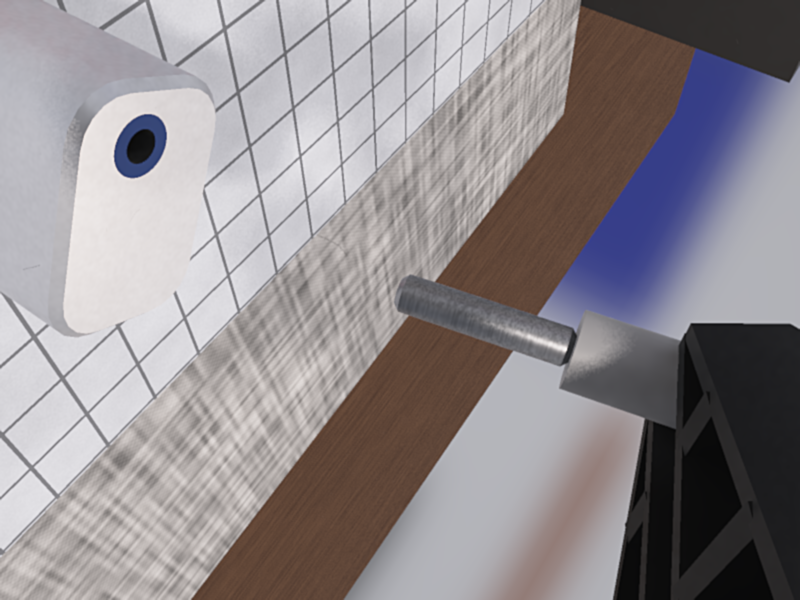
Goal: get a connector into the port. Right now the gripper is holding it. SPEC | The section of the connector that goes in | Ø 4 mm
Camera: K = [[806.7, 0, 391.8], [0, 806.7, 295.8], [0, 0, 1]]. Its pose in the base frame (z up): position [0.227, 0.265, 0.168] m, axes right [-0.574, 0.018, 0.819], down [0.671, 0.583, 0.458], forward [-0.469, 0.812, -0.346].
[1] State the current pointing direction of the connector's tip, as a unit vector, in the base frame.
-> [0.24, -0.06, -0.97]

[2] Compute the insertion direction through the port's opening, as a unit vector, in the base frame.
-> [0.00, 0.00, -1.00]

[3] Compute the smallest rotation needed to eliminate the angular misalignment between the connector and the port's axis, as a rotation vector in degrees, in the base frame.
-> [3, 14, 0]

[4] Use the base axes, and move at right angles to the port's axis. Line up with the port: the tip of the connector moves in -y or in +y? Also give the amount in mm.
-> 1 mm +y

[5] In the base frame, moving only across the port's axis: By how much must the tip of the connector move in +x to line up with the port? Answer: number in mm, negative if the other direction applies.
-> 0

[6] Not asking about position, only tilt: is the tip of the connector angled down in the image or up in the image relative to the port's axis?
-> down

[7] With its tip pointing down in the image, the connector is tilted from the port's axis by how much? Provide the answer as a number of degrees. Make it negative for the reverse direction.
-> 10.3

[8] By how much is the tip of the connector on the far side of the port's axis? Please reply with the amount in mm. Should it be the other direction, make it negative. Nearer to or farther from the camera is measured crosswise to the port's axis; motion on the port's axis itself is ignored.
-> -1

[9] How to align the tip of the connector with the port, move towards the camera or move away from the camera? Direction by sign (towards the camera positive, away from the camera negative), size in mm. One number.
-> -1

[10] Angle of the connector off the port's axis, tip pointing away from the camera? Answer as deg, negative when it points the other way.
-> -10.2

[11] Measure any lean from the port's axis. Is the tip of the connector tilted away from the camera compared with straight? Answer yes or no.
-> no

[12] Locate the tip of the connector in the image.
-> (399, 291)

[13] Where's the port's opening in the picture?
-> (141, 146)

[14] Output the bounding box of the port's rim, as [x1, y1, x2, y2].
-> [126, 128, 155, 164]

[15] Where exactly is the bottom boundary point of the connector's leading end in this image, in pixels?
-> (394, 304)

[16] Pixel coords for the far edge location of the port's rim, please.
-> (152, 152)

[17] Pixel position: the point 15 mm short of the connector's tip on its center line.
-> (542, 339)

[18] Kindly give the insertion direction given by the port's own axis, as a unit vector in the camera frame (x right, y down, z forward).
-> [-0.82, -0.46, 0.35]

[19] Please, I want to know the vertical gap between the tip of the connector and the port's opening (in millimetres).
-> 37

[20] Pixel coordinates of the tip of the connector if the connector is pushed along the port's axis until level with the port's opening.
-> (136, 145)

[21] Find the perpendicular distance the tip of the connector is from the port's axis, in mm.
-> 1
